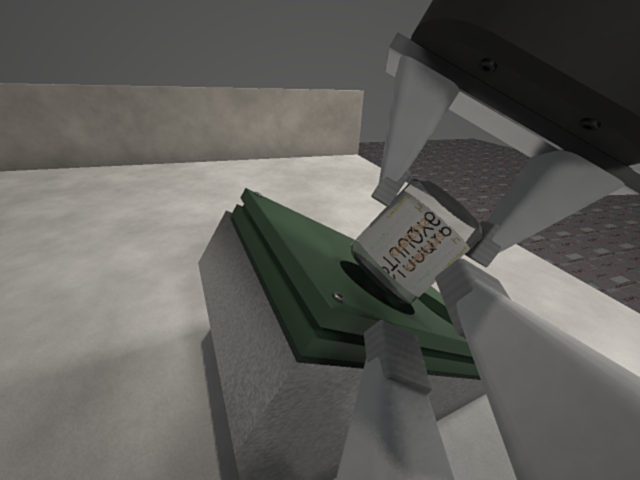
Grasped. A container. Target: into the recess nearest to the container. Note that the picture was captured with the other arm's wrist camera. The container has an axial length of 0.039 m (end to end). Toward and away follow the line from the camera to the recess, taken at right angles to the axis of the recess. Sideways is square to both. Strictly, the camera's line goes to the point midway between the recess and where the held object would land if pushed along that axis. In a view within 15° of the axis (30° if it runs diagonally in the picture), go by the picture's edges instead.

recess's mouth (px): x=376, y=285
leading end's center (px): x=377, y=275
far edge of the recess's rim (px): x=381, y=278
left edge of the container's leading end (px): x=351, y=250
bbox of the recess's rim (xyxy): [339, 260, 414, 314]
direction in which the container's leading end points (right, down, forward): [-0.66, 0.72, 0.20]
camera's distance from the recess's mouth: 12.5 cm
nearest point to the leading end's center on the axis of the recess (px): x=381, y=278
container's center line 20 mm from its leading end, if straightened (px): x=405, y=235
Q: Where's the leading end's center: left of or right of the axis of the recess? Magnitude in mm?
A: 1.9 mm left
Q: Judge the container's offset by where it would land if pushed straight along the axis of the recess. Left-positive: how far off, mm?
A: 1.9 mm
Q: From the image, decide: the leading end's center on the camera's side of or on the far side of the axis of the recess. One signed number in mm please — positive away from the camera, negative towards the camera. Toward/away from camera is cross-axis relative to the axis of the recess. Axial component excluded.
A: -1.1
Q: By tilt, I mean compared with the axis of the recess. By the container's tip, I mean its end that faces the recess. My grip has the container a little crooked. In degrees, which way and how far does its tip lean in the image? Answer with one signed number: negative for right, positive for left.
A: 10.1°
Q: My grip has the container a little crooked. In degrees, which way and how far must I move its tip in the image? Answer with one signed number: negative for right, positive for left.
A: -10.1°
